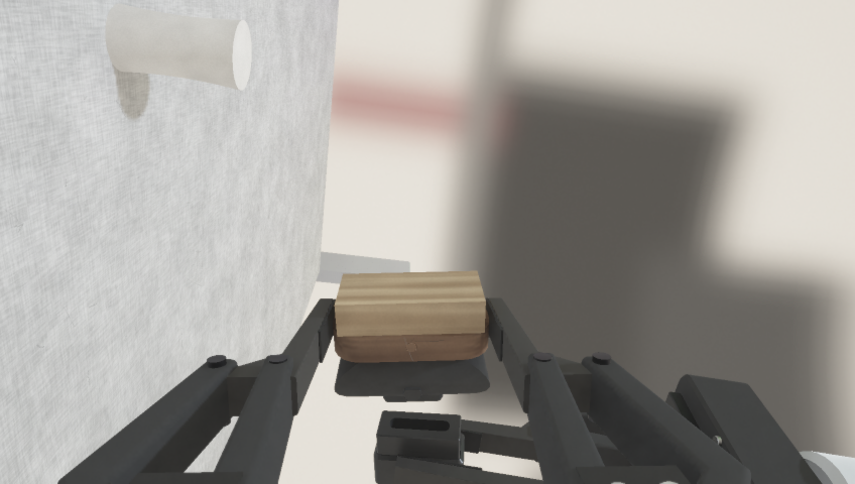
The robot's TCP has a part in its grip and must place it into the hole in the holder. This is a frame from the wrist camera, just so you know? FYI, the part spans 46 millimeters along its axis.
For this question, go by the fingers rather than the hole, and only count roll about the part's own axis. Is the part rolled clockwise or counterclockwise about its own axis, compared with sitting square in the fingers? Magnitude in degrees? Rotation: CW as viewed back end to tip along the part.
0°
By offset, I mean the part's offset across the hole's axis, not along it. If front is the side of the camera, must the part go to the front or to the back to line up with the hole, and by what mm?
To the front, 2 mm.
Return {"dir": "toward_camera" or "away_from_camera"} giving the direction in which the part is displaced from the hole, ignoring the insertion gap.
{"dir": "away_from_camera"}
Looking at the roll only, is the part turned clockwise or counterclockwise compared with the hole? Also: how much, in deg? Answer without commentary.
counterclockwise, 7°
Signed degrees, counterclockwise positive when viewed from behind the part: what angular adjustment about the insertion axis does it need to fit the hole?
-7
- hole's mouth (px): (419, 424)
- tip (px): (413, 397)
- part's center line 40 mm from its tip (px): (410, 303)
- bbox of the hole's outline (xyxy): [389, 418, 449, 431]
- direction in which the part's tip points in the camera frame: [0.01, 0.92, 0.38]
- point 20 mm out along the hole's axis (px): (418, 381)
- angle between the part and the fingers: 79°
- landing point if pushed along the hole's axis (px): (413, 421)
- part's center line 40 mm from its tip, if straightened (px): (410, 303)
